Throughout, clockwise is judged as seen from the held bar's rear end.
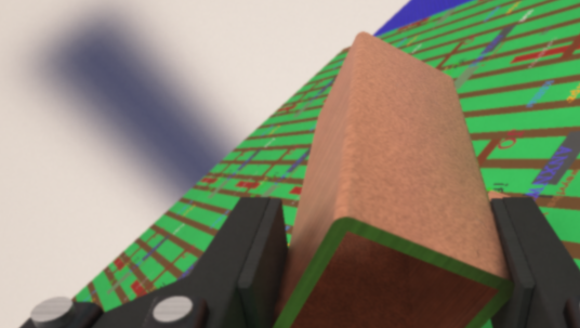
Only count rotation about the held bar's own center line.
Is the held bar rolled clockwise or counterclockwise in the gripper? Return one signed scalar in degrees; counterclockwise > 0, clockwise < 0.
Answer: -27

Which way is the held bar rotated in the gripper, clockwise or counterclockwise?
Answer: clockwise

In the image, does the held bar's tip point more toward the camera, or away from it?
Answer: away
